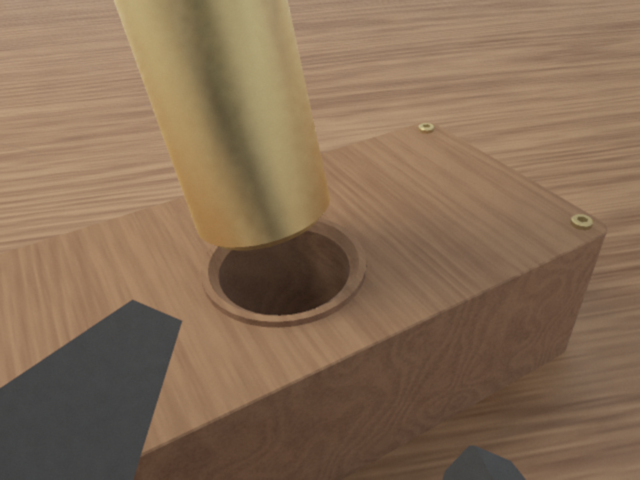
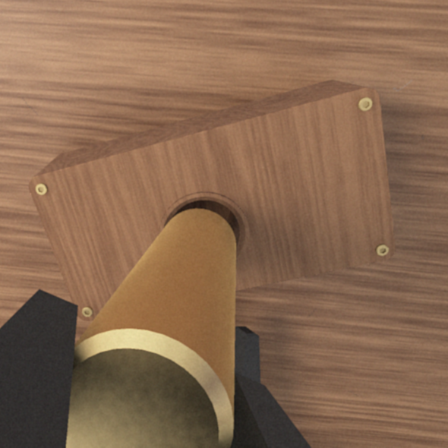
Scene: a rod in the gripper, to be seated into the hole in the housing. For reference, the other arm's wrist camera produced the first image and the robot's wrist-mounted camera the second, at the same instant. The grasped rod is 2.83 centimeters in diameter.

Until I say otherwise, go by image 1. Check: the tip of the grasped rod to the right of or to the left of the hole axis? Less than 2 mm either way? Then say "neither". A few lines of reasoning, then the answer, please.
Leading end at (265, 219), hole at (283, 261)
Gap along the axis ≈ 11.3 mm
Pushed straight in, it lands at (270, 260)
Its miss has a component of 12.6 px to the left
Scale that way ≈ 4.53 px/mm
Offset = 12.6 / 4.53 = 2.8 mm
Answer: Left

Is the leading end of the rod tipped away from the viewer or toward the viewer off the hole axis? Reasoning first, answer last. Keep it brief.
If it were straight, the rod would be seen about 55° from end-on
It's seen about 64° from end-on
Its rear end leans 64 - 55 = 9° away from the viewer, so its leading end points toward the viewer
Answer: Toward

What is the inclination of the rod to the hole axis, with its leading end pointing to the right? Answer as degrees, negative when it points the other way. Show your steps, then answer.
Leading end at (265, 219)
30 mm back along its center line: (225, 76)
If it were straight, that would be at (248, 80)
The difference has a component of 23.8 px to the left
At about 5.61 px/mm, that's 23.8 / 5.61 = 4.2 mm
Its rear end leans asin(4.2 / 30) = 8° that way, so its leading end points to the right
Answer: 8
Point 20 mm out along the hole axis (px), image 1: (275, 184)
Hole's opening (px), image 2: (203, 235)
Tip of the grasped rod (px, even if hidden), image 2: (198, 244)
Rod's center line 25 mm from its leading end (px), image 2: (191, 262)
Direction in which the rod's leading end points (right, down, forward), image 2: [0.20, -0.19, 0.96]
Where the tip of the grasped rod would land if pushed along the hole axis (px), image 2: (197, 232)

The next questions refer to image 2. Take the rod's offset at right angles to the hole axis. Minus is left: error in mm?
-2.5 mm

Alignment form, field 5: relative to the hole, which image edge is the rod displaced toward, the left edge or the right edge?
Left edge

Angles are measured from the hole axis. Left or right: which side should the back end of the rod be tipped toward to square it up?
Right

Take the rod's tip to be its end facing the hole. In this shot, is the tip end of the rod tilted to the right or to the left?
It's tilted to the right.

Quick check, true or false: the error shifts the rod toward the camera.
True

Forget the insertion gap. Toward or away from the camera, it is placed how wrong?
Too much toward the camera
